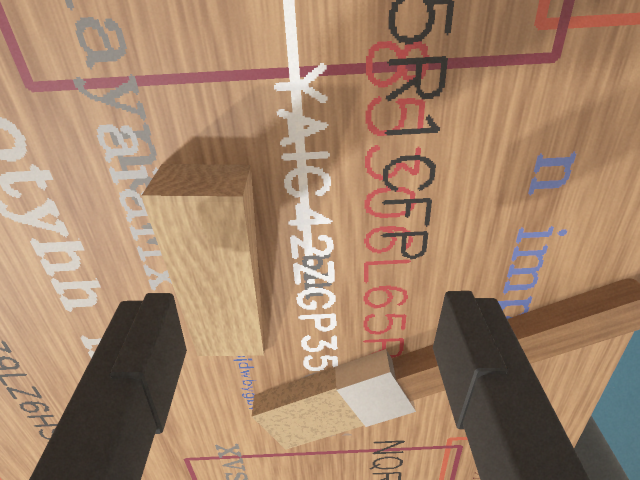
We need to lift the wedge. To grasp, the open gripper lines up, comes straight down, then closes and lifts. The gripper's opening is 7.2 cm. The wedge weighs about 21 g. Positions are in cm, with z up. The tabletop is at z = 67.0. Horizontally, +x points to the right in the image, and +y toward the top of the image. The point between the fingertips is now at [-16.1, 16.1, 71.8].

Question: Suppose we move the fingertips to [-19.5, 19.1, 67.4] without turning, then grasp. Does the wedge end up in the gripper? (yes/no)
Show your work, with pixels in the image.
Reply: Open fingertips: [90, 158] and [315, 158]
Their height above the table: 0.4 cm
Way in: clear.
The fingers overlap it by 1.7 cm from their tips.
Width at the pads: 2.9 cm
Once gripped, the pads press on it head-on.
Weight: about 21 g
Center of mass: [214, 259], 3.3 cm horizontally from the middle of where it's gripped
The pads can hold that.
Answer: yes
